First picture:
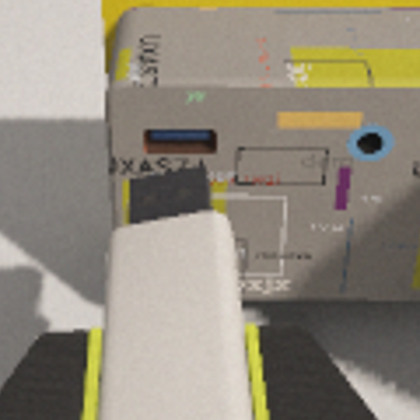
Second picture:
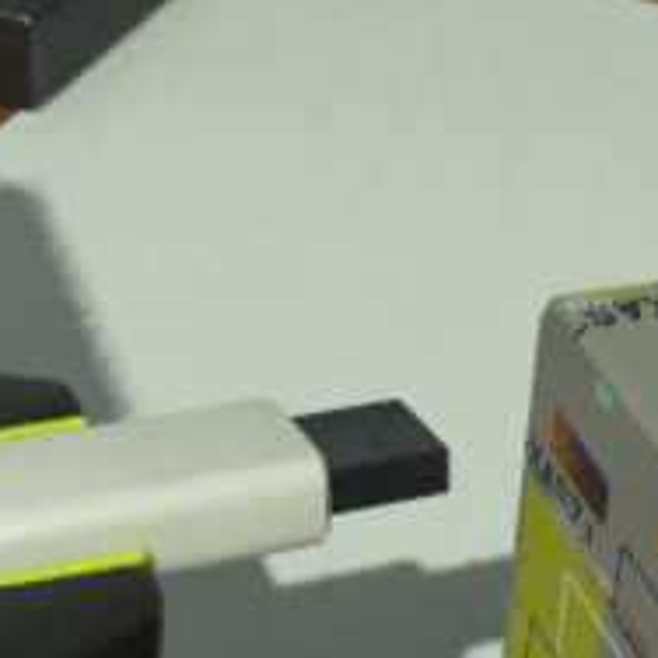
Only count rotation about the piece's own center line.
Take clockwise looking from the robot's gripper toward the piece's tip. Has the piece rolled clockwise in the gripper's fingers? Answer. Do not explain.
no
